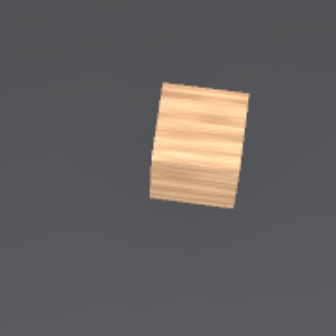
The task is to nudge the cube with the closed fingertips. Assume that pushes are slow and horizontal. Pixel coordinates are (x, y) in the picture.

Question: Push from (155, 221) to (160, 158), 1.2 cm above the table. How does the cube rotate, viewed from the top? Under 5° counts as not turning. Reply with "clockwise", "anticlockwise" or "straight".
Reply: clockwise
